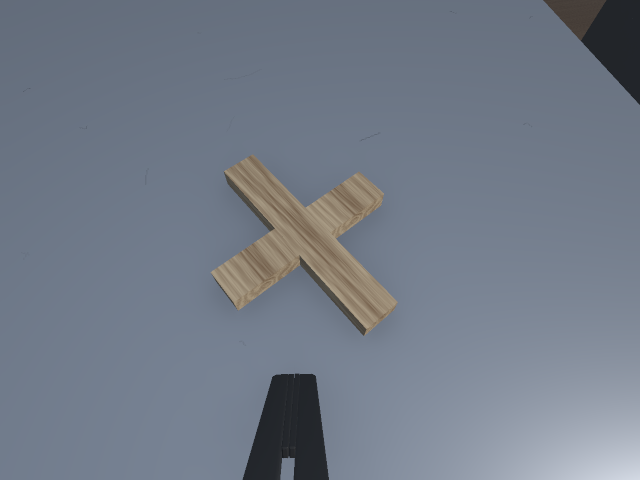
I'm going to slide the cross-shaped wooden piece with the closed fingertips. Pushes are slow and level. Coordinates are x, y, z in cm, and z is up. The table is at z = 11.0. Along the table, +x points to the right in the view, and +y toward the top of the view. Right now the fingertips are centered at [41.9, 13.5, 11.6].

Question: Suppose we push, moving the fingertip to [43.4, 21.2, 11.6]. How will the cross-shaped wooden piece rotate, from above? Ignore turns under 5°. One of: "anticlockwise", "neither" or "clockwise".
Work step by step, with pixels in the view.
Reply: The push goes from [294, 377] to [327, 227].
In the view, it goes mostly up.
The center of mass is at [302, 236].
The push's line passes right of the center of mass.
Pushing up, right of the center of mass, turns it counterclockwise.
Answer: anticlockwise

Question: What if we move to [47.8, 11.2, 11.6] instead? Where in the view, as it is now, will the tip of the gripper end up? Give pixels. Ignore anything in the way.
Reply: [437, 437]
